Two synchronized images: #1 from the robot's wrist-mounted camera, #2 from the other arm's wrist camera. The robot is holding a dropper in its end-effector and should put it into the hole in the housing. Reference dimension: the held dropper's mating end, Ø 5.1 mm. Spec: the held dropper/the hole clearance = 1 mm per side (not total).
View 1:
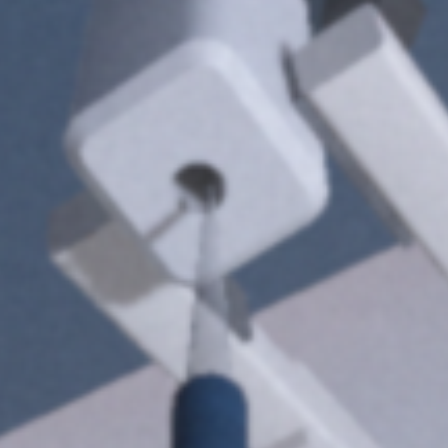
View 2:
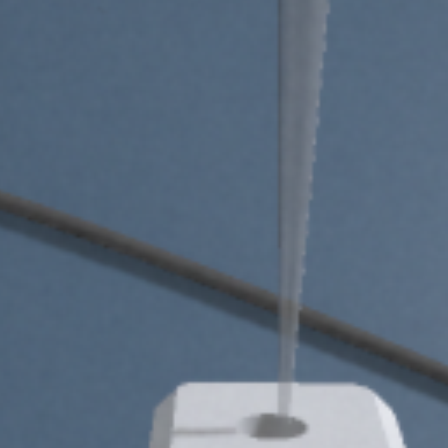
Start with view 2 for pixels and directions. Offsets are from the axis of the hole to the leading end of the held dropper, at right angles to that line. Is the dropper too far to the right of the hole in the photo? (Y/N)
Y
